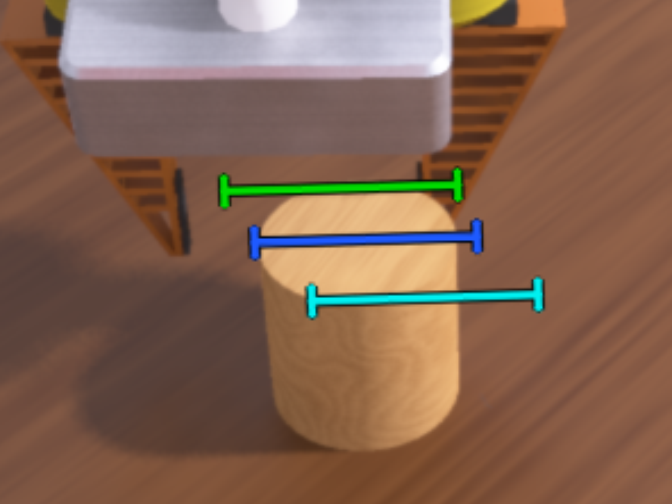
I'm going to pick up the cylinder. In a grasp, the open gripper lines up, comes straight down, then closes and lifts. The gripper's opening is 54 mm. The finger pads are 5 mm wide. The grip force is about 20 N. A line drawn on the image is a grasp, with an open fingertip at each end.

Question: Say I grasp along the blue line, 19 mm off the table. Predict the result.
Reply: The fingers miss it, and close on air.
